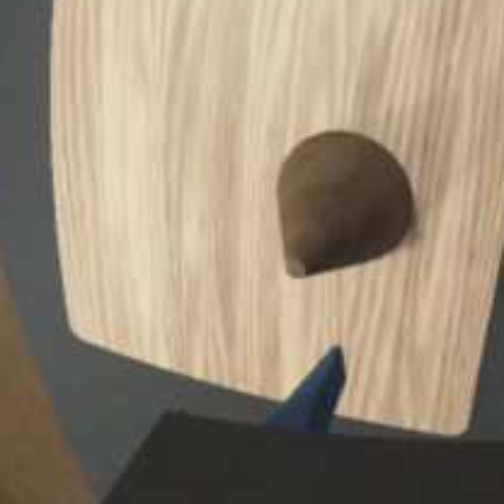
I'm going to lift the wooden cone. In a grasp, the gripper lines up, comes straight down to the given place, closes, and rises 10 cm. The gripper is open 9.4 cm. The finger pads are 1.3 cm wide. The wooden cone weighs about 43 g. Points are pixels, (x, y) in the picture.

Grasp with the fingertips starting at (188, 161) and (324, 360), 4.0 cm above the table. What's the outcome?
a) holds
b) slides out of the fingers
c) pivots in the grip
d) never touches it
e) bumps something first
d
